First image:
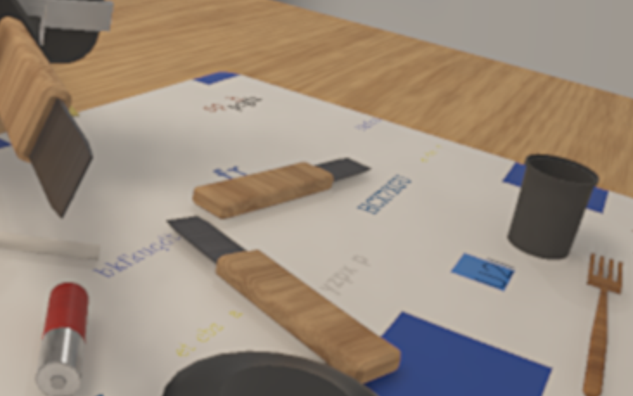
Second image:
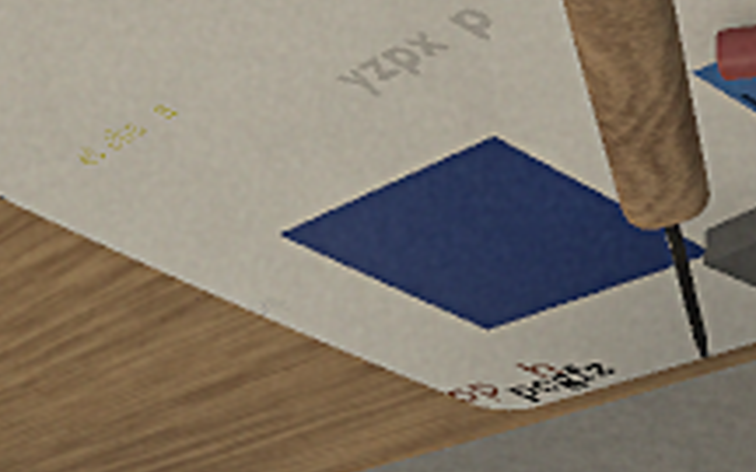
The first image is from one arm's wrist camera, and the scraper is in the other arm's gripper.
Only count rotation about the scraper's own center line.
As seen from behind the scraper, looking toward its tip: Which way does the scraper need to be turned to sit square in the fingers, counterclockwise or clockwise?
Clockwise
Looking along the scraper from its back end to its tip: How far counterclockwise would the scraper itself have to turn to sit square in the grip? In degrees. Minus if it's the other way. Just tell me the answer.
-17.8
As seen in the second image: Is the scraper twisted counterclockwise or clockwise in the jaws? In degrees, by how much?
17.8 degrees counterclockwise
